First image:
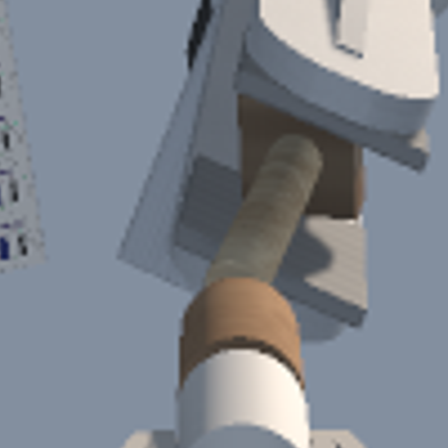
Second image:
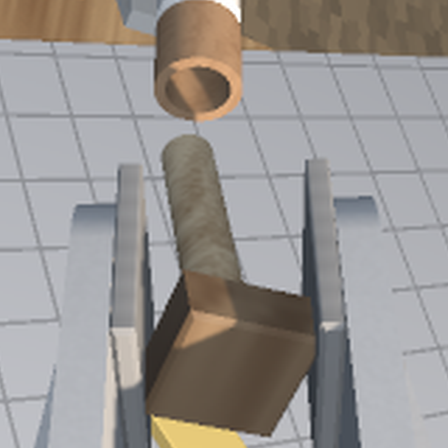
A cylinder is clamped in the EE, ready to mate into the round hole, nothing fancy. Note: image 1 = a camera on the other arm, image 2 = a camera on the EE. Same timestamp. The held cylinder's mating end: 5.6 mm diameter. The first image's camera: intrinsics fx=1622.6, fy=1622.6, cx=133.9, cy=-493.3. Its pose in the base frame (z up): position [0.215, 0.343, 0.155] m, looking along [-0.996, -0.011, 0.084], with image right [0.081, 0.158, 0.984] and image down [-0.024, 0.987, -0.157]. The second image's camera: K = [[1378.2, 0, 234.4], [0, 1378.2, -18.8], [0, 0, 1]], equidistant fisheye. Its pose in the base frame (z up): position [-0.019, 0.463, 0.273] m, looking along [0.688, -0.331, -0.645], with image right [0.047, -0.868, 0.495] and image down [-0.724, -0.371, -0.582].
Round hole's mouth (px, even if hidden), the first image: (239, 336)
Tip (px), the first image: (232, 292)
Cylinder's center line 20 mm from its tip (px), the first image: (278, 195)
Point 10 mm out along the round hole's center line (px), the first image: (237, 279)
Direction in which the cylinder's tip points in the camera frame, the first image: [-0.29, 0.03, -0.96]
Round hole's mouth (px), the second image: (198, 90)
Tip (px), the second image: (187, 154)
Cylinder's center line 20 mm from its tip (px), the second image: (210, 272)
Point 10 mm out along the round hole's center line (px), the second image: (198, 155)
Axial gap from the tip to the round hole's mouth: 9.8 mm
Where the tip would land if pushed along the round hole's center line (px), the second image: (187, 90)
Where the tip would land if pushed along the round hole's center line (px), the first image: (233, 348)
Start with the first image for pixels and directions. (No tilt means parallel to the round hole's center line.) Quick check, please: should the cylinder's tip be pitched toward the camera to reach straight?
Yes
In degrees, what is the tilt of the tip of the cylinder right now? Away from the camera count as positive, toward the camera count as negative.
+2°
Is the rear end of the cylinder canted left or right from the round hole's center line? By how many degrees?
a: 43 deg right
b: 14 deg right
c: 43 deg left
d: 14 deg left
b
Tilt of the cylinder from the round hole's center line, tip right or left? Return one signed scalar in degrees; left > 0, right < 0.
14
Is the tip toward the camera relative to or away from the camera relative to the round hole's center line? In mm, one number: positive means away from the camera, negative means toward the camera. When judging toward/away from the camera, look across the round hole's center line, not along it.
1.1
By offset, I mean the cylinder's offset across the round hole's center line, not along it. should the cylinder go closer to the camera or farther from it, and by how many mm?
closer to the camera, 1.1 mm
